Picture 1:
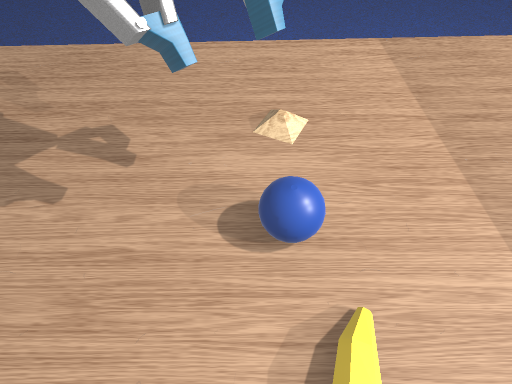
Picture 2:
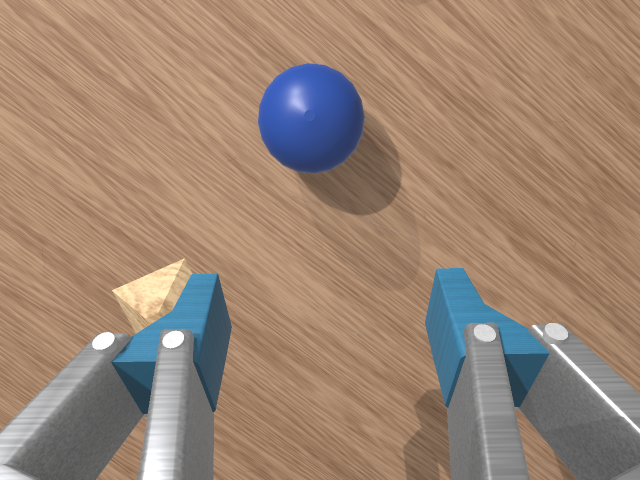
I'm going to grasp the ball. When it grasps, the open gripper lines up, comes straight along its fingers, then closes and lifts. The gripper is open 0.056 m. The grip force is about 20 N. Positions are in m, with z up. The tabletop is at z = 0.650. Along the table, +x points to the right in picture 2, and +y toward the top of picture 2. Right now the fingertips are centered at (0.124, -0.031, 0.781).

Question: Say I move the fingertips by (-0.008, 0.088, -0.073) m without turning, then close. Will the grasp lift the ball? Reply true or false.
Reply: false

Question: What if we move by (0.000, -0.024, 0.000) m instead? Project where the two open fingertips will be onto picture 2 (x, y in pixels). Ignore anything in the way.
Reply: (229, 383) and (425, 380)
